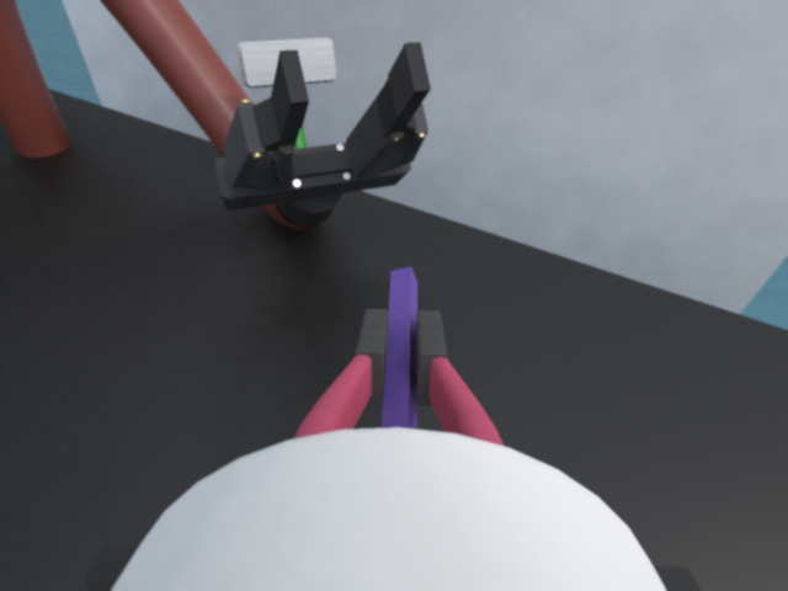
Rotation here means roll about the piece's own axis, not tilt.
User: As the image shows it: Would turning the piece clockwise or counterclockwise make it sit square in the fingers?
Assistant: clockwise
